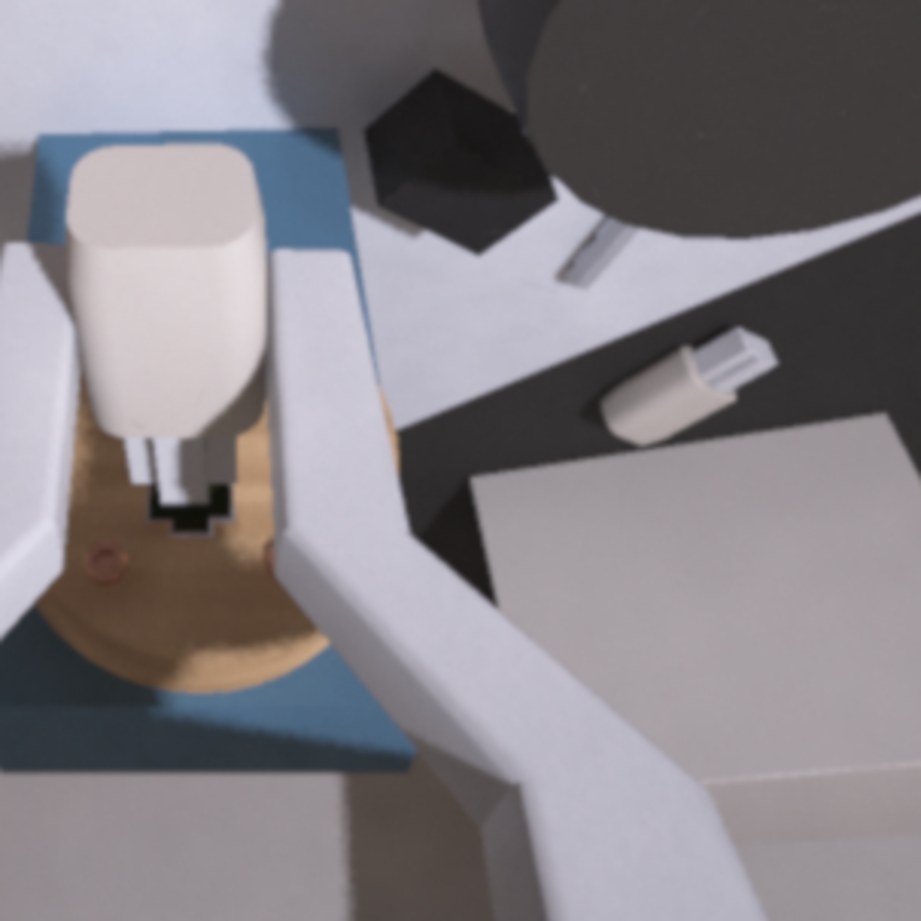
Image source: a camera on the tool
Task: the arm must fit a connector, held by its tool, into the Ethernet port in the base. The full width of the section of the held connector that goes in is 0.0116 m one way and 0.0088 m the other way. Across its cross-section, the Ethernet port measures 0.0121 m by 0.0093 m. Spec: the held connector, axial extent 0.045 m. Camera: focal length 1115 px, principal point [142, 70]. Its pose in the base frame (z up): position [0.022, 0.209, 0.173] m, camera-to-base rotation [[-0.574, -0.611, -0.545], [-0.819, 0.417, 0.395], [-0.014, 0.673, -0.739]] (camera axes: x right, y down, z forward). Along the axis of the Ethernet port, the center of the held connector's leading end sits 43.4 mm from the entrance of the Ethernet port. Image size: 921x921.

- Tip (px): [185, 456]
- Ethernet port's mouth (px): [190, 495]
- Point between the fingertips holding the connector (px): [174, 280]
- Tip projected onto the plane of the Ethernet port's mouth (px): [191, 615]

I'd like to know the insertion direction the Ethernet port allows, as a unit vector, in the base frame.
[-0.84, 0.54, 0.00]

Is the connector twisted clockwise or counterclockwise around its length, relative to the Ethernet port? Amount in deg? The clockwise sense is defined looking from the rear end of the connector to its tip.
Clockwise, 1°

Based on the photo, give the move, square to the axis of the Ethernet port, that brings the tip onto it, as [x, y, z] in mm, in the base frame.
[0.0, -0.1, -17.3]

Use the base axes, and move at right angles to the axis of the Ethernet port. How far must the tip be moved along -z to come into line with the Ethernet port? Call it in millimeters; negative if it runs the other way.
17.3

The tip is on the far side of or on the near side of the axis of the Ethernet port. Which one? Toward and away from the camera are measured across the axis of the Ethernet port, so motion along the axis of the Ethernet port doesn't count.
Near side

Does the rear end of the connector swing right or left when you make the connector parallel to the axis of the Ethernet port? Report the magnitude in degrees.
Right, 1°
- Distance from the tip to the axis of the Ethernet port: 17.3 mm
